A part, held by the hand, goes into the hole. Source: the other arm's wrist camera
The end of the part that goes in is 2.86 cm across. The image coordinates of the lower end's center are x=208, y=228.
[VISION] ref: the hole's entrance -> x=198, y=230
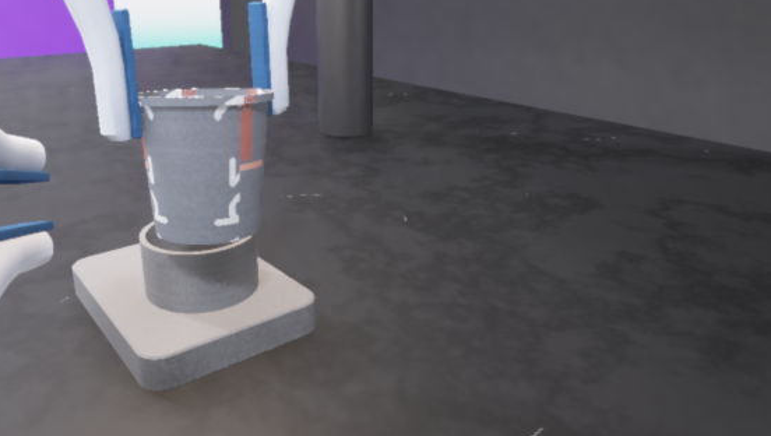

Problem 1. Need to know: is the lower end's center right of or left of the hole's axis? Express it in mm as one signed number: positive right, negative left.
3.0
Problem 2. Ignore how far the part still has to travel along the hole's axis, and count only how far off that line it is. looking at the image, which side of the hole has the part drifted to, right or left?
right
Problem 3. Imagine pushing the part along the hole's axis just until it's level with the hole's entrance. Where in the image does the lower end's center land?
x=211, y=264
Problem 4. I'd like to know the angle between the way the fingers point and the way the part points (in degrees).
5 degrees
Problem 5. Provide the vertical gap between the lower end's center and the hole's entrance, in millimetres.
10.8 mm
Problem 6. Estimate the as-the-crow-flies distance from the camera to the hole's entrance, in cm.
19.7 cm
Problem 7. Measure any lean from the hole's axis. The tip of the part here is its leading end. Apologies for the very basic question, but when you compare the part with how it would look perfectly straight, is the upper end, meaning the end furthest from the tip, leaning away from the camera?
Yes
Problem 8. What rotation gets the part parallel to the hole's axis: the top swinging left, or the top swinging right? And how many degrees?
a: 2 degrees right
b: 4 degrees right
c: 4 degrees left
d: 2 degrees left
d
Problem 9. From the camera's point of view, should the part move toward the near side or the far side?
Toward the far side.
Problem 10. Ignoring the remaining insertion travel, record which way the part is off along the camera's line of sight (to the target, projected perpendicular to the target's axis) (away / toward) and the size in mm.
Toward, 26.5 mm
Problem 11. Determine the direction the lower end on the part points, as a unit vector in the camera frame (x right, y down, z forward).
[0.02, 0.98, 0.17]
